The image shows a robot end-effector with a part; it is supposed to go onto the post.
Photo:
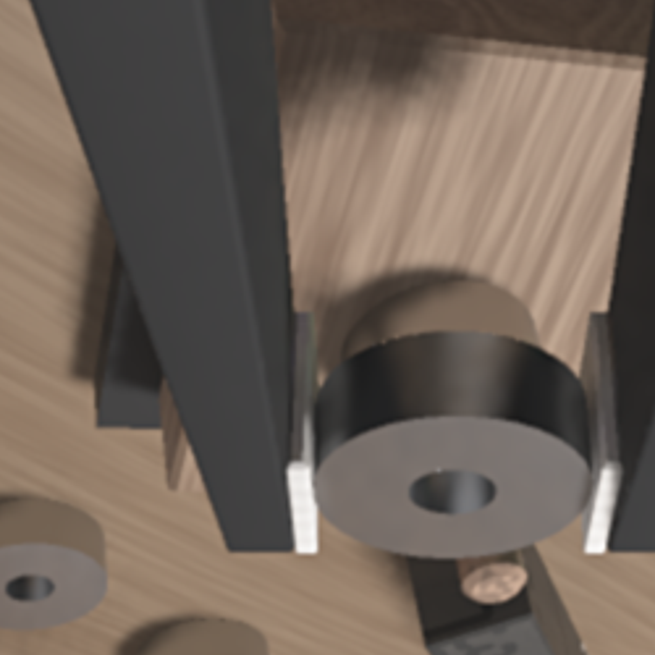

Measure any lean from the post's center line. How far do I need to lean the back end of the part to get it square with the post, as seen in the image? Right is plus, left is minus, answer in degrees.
10°
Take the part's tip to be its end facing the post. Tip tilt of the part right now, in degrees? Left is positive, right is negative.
-10°
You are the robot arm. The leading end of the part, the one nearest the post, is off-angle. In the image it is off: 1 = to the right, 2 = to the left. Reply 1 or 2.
1
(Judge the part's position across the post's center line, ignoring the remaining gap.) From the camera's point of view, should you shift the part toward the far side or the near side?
The far side
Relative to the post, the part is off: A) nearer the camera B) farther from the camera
A
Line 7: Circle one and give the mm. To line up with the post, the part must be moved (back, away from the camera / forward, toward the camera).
Back, away from the camera, 36.7 mm
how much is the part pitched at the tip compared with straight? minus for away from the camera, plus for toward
+4°
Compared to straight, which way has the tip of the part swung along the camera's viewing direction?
Toward the camera
